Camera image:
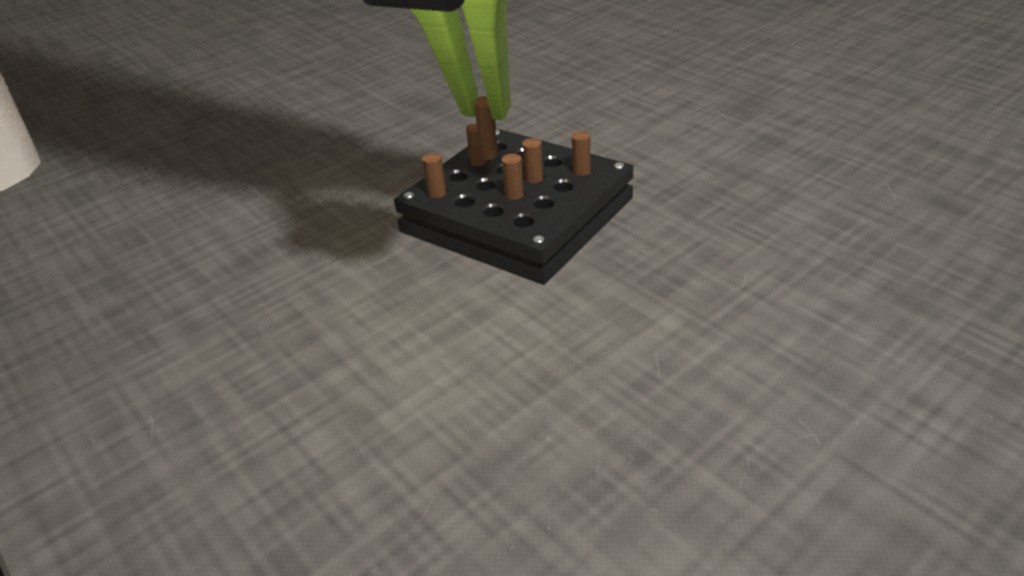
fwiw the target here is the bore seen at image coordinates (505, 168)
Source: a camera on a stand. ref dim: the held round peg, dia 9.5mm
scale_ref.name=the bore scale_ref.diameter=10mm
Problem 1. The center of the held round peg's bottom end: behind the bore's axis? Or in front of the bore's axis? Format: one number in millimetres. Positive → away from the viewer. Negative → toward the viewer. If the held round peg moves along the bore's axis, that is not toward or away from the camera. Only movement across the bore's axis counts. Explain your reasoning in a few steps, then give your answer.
Bottom at (488, 154), bore at (505, 168)
Gap along the axis ≈ 12.3 mm
Pushed straight in, it lands at (490, 175)
Its miss has a component of 5.3 px toward the viewer
Scale that way ≈ 0.98 px/mm
Offset = 5.3 / 0.98 = 5.4 mm
Answer: -5.4
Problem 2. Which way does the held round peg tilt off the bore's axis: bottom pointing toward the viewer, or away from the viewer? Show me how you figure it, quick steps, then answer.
If it were straight, the held round peg would be seen about 61° from end-on
It's seen about 52° from end-on
Its rear end leans 61 - 52 = 9° toward the viewer, so its bottom points away from the viewer
Answer: Away
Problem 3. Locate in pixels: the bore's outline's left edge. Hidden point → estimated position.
(496, 169)
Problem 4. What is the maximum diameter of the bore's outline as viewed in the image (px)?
19 px
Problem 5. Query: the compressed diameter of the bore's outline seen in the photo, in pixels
10 px
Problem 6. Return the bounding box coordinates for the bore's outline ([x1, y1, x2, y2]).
[496, 163, 515, 173]
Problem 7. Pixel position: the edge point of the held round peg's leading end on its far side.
(487, 148)
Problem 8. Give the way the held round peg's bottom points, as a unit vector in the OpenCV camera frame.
[0.04, 0.67, 0.74]
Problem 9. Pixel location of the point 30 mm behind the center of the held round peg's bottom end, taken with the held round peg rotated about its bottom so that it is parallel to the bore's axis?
(483, 99)
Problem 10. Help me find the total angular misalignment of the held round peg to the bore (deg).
10°
